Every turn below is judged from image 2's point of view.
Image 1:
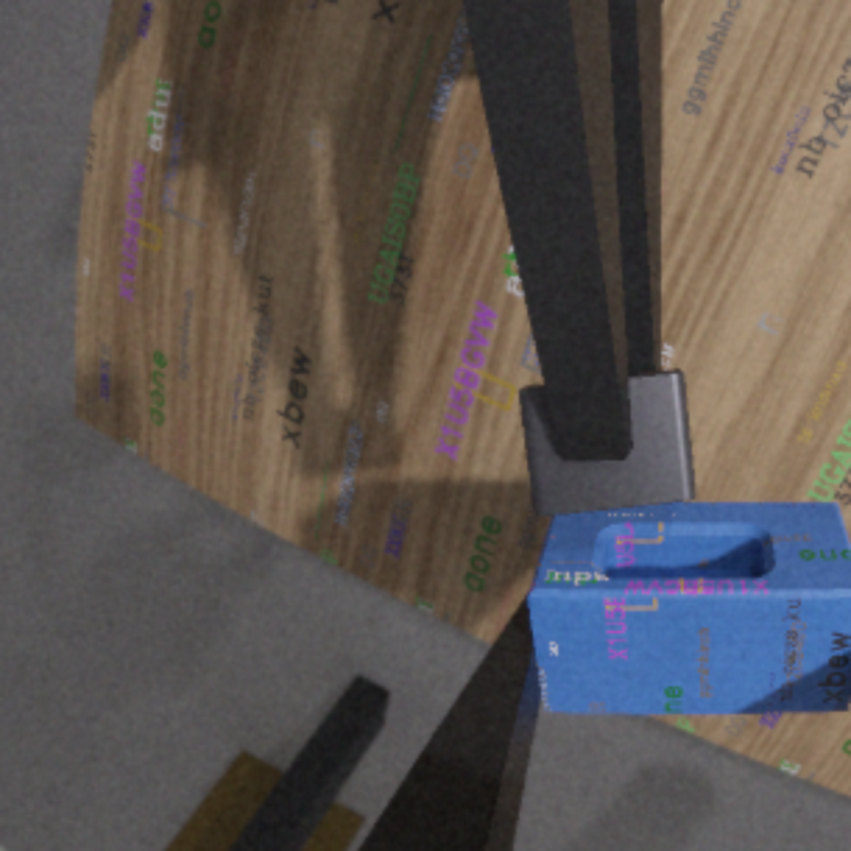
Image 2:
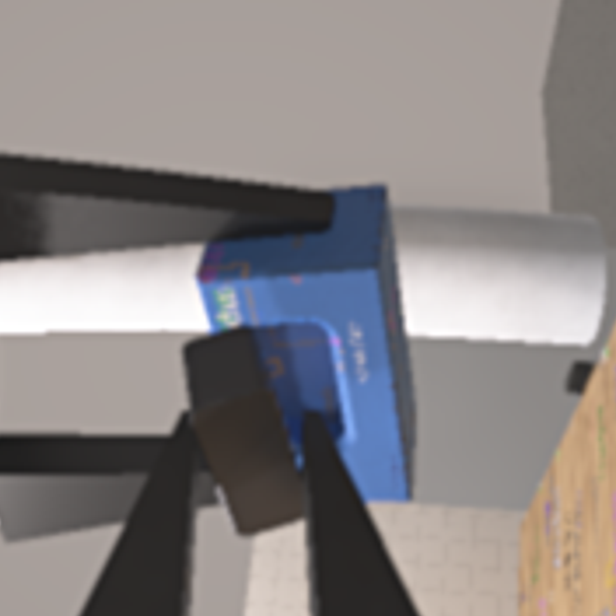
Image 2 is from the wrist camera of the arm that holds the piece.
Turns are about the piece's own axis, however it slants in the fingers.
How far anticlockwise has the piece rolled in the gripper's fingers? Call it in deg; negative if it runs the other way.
16

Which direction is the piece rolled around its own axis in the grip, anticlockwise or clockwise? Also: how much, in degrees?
Anticlockwise, 16°

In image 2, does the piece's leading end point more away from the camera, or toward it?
Away
